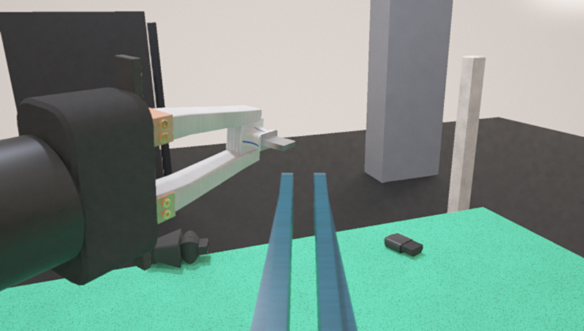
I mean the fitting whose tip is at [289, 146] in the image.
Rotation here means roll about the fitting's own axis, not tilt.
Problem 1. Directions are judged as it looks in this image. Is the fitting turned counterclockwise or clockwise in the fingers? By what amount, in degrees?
Clockwise, 1°
